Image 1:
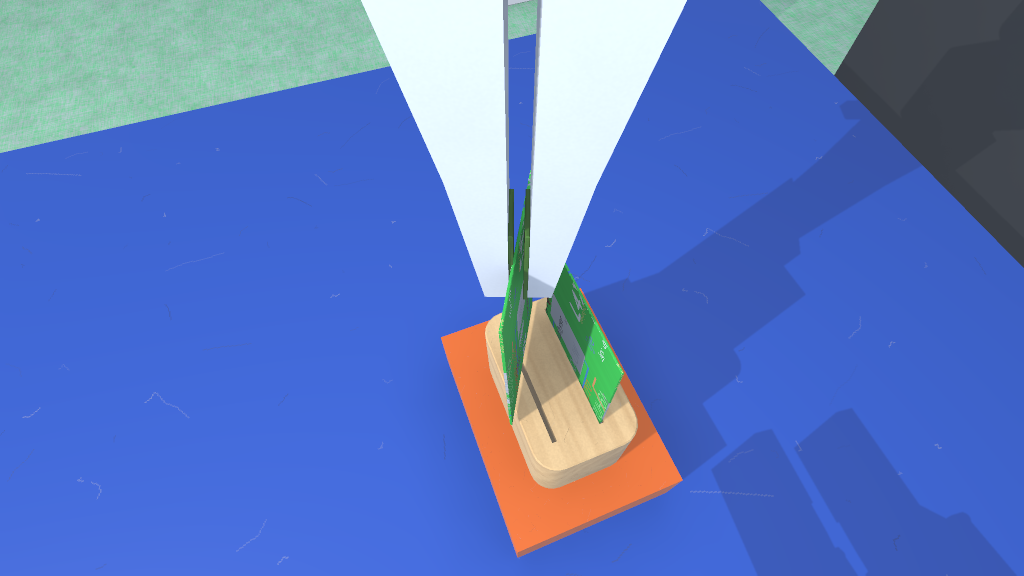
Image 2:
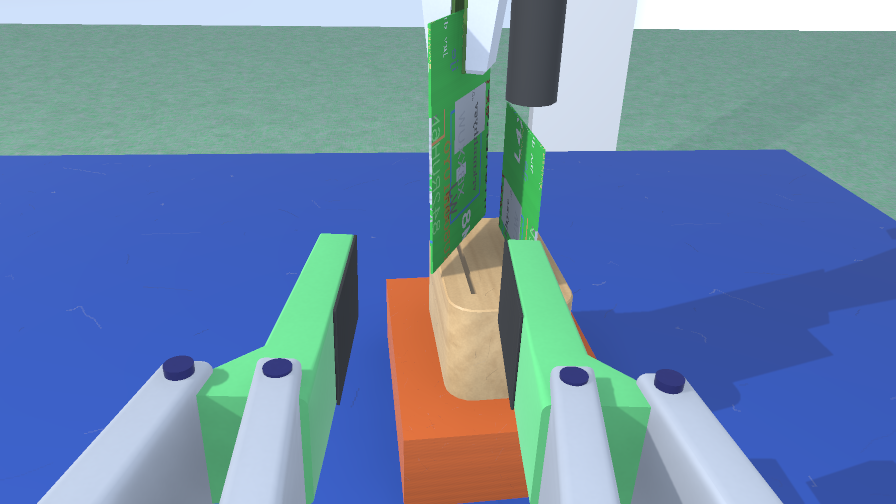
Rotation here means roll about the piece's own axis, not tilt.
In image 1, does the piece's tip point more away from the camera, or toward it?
Away
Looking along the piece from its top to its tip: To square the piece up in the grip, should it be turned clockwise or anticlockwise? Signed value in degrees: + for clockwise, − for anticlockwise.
-8.4
